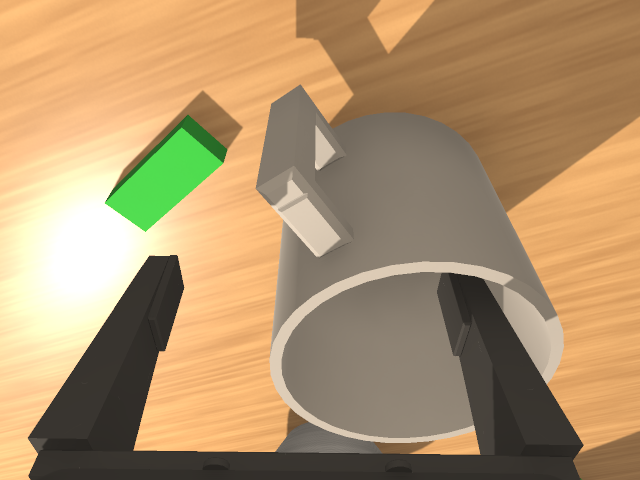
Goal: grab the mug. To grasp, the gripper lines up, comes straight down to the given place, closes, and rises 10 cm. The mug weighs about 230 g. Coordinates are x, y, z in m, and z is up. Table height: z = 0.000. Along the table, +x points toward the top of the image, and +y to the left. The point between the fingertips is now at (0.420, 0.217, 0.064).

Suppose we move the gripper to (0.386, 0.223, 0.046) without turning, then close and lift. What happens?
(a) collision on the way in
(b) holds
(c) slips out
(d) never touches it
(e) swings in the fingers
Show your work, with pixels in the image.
Open fingertips: (193, 305) and (404, 309)
Their height above the table: 0.046 m
Way in: clear.
The fingers overlap it by 0.039 m from their tips.
Width at the pads: 0.009 m
Once gripped, the pads press on it head-on.
Weight: about 230 g
Center of mass: (386, 249), 0.041 m horizontally from the middle of where it's gripped
The pads can hold that.
Answer: b
